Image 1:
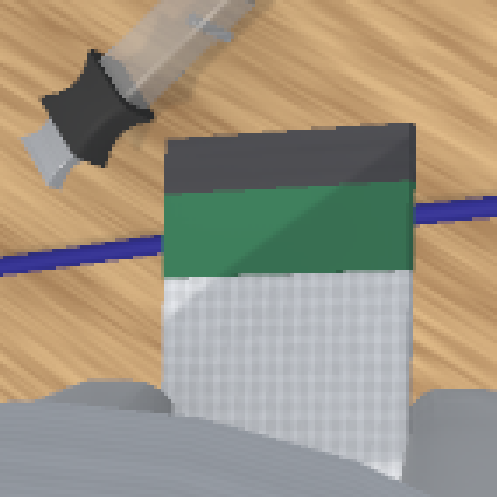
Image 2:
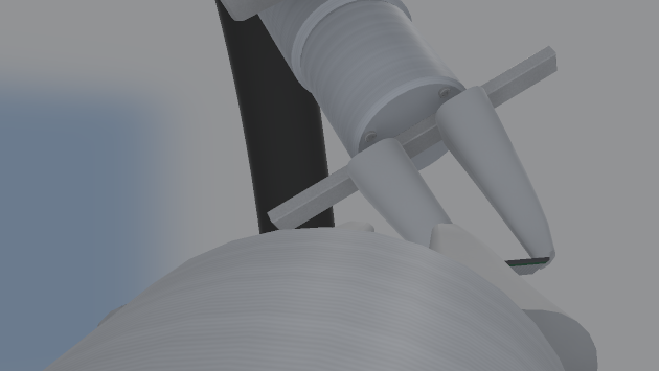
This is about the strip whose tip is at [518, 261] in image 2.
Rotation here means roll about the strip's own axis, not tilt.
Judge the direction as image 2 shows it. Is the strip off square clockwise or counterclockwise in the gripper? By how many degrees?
27° clockwise
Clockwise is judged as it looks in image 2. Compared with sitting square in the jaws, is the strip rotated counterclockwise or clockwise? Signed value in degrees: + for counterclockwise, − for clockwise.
-27
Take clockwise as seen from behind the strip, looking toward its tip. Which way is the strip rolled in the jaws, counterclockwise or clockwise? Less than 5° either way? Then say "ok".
counterclockwise
